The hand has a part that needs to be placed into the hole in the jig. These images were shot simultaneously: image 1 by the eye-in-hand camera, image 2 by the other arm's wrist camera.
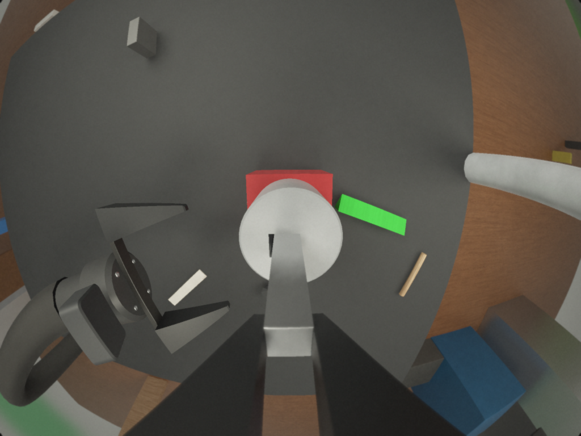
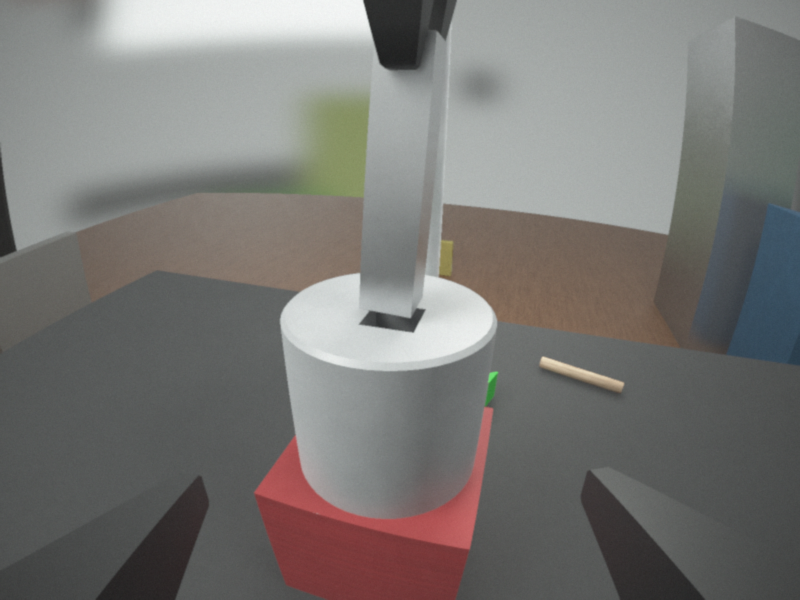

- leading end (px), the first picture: (287, 245)
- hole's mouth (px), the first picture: (281, 245)
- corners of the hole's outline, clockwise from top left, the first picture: (268, 233), (294, 233), (294, 257), (269, 257)
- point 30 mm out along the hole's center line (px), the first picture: (280, 265)
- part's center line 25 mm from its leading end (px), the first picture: (287, 262)
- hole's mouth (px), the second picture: (393, 316)
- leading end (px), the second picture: (391, 303)
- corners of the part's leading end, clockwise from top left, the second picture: (375, 289), (422, 298), (410, 318), (358, 308)
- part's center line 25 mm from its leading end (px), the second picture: (397, 231)
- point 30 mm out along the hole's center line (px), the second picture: (395, 227)
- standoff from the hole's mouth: 2.9 mm
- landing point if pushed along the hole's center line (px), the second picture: (391, 310)
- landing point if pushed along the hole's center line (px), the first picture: (287, 243)

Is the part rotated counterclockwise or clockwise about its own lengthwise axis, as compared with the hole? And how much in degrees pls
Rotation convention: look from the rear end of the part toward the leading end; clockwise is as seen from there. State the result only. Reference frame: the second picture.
0.0°

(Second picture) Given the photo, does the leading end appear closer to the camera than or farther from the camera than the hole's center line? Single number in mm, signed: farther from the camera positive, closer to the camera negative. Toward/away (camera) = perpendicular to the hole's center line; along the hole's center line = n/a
4.4

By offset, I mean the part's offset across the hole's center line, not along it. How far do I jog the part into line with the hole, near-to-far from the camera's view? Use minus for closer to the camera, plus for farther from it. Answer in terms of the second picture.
-4.4 mm

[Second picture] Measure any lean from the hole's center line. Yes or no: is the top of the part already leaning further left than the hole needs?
no

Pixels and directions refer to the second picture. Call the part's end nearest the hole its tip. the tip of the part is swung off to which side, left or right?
left
